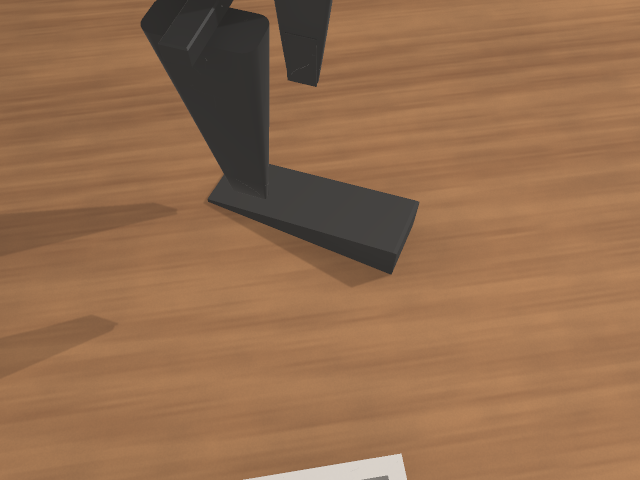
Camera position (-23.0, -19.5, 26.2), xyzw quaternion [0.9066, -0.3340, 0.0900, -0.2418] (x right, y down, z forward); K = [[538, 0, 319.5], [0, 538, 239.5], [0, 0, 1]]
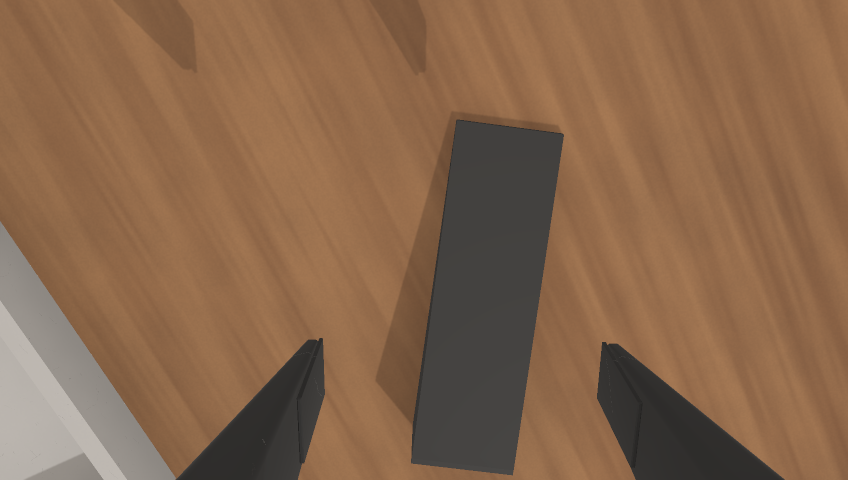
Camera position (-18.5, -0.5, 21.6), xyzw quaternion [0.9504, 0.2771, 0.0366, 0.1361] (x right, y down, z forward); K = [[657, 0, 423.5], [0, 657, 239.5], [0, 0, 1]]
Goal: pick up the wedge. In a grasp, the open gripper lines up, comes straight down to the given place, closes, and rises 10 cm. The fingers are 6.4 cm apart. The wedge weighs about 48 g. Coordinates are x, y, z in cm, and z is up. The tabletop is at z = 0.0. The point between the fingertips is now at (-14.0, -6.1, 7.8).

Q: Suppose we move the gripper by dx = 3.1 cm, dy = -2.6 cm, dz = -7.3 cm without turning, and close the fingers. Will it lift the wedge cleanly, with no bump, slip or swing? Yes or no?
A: Yes
